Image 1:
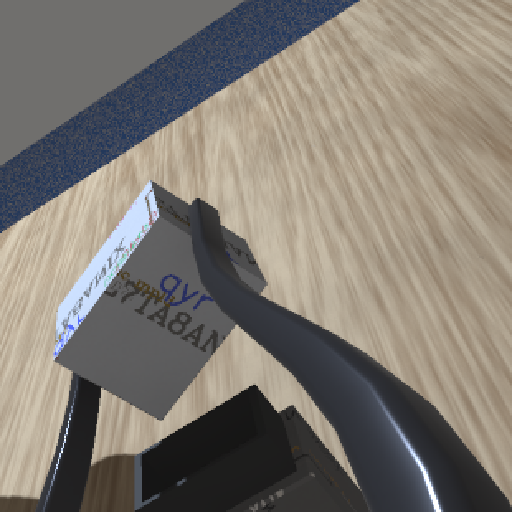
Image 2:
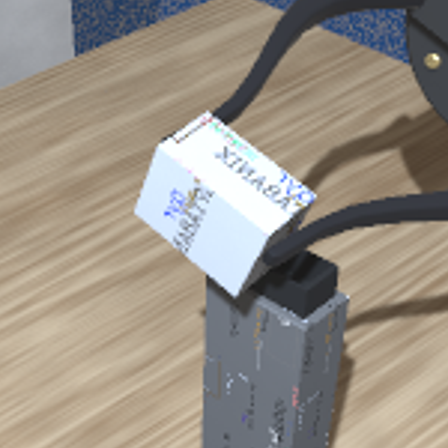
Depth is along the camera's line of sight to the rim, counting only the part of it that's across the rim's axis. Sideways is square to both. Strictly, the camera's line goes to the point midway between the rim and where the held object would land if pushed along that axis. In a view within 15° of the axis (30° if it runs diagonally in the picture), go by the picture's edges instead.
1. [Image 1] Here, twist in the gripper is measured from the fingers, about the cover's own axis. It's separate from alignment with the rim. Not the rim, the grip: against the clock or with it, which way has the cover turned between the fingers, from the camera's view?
against
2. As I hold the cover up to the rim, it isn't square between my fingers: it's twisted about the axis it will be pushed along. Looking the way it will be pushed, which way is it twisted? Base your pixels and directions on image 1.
Counterclockwise
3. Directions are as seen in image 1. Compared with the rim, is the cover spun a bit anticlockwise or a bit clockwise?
anticlockwise
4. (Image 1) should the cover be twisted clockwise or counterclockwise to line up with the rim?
clockwise
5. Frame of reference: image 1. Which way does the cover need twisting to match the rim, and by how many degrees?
Clockwise, 4.6°
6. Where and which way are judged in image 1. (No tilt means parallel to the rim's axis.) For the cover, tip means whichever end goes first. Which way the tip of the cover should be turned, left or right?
It should be turned to the left.
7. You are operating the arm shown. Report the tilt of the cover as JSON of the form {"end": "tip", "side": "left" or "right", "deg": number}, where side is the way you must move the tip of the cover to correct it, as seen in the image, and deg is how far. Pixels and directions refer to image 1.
{"end": "tip", "side": "left", "deg": 18.5}
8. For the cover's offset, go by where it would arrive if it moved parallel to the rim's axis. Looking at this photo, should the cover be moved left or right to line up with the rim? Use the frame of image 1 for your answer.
It should be moved left.
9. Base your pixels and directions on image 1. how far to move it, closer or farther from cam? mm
closer, 12.4 mm
